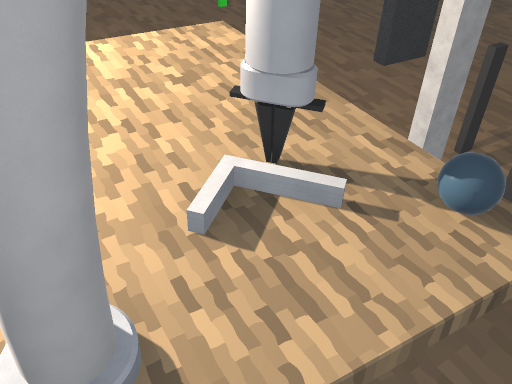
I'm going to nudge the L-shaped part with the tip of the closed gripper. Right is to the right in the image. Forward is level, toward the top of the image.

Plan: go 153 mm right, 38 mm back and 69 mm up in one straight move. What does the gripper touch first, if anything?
Nothing
